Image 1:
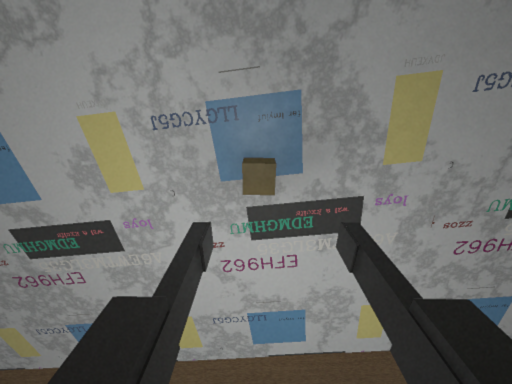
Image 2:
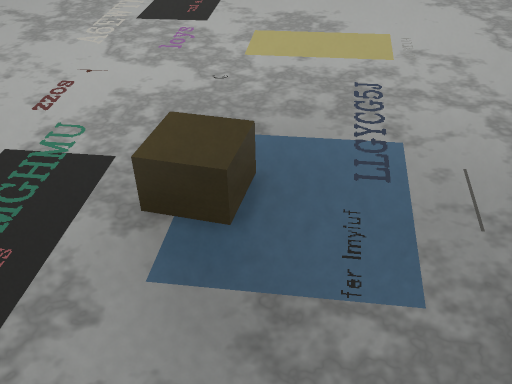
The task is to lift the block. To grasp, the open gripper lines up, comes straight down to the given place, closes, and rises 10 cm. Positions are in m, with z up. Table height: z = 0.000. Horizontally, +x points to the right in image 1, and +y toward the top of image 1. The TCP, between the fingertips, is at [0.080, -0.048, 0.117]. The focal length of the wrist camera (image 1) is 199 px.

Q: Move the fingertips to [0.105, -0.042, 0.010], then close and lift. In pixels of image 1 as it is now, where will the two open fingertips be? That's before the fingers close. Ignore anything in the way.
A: [253, 173] and [326, 173]

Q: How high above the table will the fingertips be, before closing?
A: 0.010 m

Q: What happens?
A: A finger hits the block on the way in.

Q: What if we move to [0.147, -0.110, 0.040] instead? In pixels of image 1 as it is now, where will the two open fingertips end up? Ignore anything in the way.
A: [289, 237] and [362, 238]

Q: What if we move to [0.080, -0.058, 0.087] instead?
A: [221, 221] and [322, 222]

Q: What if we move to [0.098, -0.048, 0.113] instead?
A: [239, 230] and [361, 230]

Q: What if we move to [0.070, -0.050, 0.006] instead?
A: [223, 178] and [294, 178]

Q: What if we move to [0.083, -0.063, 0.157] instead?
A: [205, 303] and [367, 304]

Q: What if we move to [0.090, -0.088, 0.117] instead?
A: [230, 278] and [342, 278]

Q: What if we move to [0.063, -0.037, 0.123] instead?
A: [182, 224] and [317, 224]

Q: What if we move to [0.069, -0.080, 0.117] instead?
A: [201, 269] and [314, 270]
